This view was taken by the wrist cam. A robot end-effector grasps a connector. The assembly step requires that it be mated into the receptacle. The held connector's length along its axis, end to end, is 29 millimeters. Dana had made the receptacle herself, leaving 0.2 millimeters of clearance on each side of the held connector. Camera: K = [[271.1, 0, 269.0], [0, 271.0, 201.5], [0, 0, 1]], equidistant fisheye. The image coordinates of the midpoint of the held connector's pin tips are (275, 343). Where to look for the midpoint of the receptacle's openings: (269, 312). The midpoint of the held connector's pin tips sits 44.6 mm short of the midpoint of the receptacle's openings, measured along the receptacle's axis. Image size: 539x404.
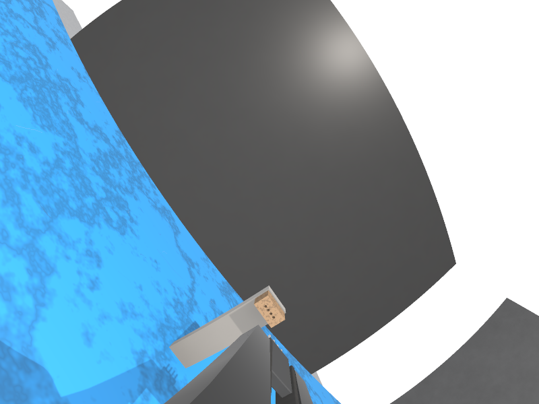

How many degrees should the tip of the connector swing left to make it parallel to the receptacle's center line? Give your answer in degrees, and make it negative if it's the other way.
0

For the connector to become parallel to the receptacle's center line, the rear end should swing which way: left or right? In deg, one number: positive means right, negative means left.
0

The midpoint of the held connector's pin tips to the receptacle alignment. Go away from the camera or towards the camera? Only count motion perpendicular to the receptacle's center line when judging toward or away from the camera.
Away
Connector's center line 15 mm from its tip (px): (275, 361)
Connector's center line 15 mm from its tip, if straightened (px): (275, 361)
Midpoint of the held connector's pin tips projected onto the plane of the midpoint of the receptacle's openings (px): (274, 308)
